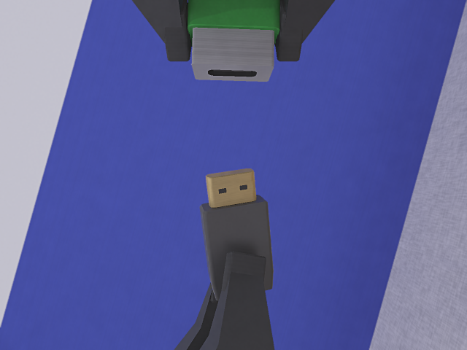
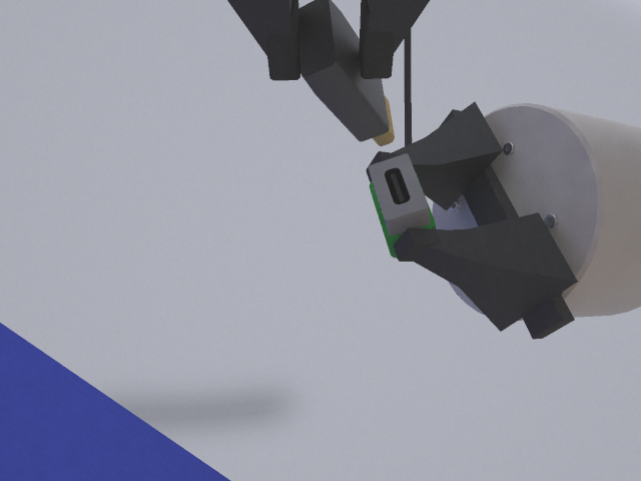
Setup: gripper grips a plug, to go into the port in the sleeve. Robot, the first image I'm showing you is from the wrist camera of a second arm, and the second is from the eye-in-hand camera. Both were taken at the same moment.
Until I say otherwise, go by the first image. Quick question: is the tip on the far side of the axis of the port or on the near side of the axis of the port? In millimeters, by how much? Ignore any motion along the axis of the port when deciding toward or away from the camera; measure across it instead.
0.0 mm
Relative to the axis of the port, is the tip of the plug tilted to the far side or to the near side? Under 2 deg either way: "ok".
Near side
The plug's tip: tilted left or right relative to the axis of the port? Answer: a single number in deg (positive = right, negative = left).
-7
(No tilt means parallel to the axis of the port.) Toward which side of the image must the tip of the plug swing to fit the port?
Right
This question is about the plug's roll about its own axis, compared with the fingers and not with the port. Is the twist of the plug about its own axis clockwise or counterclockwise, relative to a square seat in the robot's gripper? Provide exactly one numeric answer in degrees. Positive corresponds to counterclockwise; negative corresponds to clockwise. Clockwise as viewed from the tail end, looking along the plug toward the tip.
5
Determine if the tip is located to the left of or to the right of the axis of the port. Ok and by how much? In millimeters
0.1 mm left
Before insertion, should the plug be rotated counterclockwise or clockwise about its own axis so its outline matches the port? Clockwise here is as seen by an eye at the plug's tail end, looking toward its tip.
Counterclockwise
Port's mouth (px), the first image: (232, 73)
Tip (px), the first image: (229, 172)
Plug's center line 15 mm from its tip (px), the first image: (234, 220)
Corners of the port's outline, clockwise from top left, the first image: (207, 69), (257, 70), (255, 77), (208, 75)
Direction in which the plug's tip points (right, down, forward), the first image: [-0.10, -0.97, -0.23]
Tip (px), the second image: (383, 122)
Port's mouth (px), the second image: (396, 185)
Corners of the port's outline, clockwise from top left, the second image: (383, 171), (398, 166), (411, 200), (394, 206)
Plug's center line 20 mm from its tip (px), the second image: (352, 83)
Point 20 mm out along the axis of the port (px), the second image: (388, 146)
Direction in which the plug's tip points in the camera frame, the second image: [0.48, 0.27, 0.84]
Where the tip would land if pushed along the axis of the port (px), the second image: (396, 185)
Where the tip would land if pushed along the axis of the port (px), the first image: (231, 73)
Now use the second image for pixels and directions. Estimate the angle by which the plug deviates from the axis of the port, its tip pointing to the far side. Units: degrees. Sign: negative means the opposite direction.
10
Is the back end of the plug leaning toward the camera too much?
Yes
